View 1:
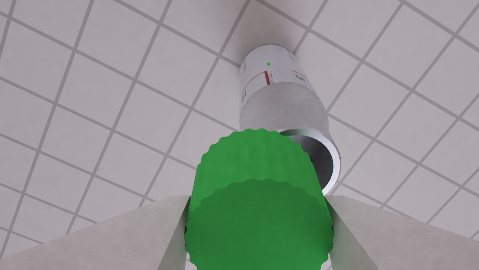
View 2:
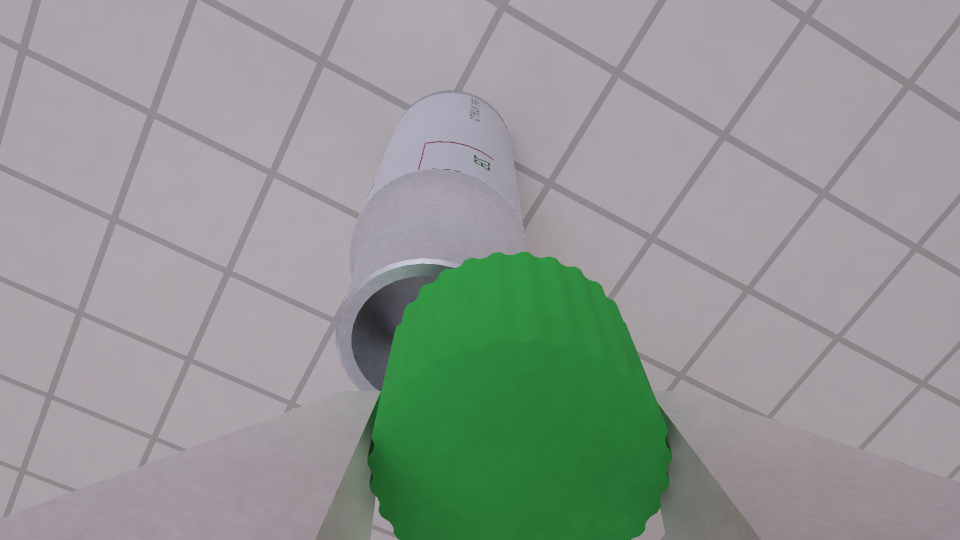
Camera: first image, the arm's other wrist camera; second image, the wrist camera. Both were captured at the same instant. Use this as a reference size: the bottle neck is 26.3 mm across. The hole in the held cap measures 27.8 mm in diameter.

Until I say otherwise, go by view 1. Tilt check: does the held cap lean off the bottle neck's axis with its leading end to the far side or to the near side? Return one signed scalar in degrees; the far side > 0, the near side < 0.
-2
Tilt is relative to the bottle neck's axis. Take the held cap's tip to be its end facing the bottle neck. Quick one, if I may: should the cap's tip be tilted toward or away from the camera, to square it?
Away
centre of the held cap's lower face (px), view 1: [255, 182]
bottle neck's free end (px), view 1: [295, 169]
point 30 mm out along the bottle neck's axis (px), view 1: [315, 242]
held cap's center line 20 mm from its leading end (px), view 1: [258, 232]
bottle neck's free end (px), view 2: [427, 344]
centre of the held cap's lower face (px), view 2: [510, 362]
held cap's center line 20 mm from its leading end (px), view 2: [518, 455]
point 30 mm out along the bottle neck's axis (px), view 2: [408, 490]
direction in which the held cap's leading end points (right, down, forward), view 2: [0.00, -0.40, 0.92]
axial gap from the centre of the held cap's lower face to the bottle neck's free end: 0.0057 m
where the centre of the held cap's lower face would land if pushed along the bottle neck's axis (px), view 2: [509, 340]
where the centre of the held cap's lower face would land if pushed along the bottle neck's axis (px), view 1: [254, 171]
